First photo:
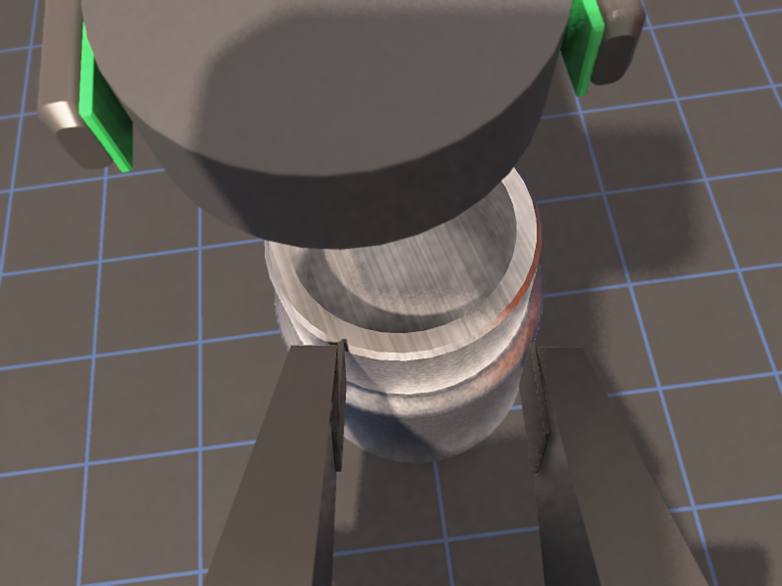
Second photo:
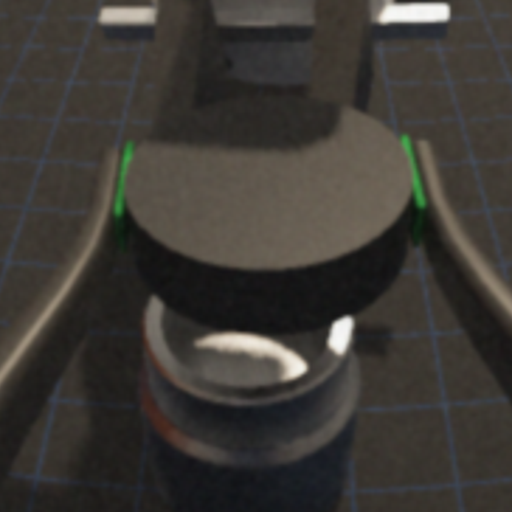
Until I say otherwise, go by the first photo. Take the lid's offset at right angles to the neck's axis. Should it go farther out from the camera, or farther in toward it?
Farther in toward the camera, 6 mm.
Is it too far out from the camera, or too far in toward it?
Too far out from the camera, 6 mm.
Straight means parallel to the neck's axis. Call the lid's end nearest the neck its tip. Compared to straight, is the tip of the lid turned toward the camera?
No
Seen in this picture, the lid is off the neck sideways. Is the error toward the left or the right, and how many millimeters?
Toward the left, 5 mm
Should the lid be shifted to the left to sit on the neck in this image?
No
